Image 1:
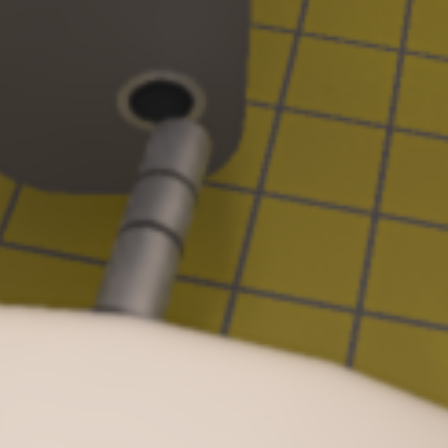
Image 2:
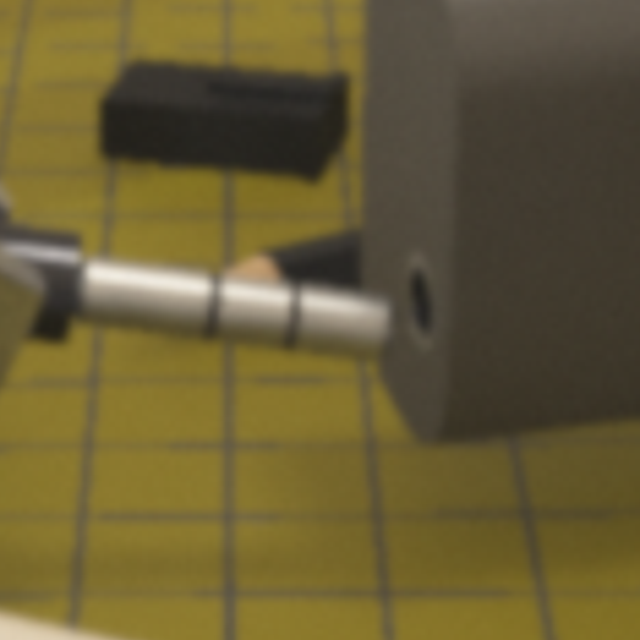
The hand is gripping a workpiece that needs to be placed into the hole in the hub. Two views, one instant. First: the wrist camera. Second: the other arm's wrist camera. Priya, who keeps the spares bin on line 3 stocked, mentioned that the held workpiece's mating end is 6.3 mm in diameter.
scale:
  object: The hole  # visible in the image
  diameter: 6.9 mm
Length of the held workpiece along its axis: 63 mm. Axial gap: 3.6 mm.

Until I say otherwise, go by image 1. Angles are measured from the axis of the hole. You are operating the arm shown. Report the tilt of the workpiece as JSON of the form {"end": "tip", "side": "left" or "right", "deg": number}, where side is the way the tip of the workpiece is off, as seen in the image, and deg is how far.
{"end": "tip", "side": "right", "deg": 11}

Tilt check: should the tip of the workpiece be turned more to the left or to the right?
left

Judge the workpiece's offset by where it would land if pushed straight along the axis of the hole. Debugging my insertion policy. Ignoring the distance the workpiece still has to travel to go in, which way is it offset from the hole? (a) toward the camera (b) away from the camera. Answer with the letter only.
b

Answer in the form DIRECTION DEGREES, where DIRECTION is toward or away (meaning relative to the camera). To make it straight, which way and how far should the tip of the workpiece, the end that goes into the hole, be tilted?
toward 10
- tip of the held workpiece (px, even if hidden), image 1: [182, 137]
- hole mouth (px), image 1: [161, 102]
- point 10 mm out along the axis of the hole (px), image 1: [160, 176]
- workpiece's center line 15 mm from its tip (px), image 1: [152, 234]
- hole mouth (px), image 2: [421, 302]
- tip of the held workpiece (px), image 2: [390, 330]
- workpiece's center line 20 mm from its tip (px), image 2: [179, 303]
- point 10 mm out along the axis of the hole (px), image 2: [318, 314]
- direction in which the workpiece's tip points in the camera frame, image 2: [0.99, 0.13, 0.04]
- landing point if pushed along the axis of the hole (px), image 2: [428, 326]
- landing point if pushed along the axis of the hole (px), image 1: [182, 111]
